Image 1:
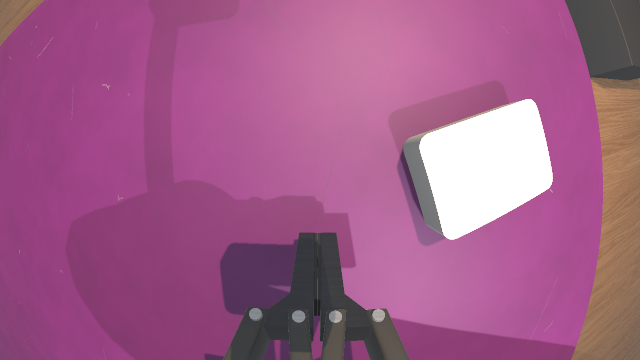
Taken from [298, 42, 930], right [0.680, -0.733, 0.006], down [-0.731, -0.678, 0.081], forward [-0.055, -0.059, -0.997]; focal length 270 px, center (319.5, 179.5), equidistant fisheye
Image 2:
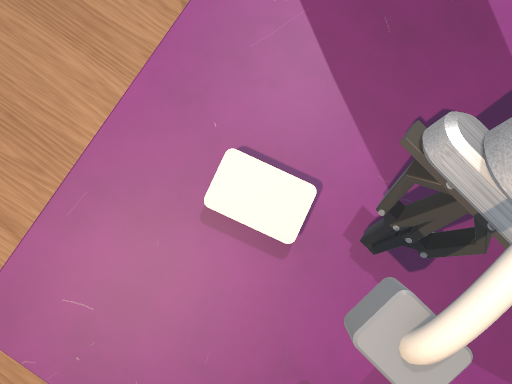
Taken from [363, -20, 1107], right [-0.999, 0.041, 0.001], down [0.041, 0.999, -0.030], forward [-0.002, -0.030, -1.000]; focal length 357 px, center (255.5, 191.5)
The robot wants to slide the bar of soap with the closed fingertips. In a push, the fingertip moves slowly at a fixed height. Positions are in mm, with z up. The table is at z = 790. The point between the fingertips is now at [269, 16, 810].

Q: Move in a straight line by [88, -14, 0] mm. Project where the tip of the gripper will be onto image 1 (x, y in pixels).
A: [460, 128]

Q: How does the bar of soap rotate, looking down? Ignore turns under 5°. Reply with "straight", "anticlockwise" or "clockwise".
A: clockwise
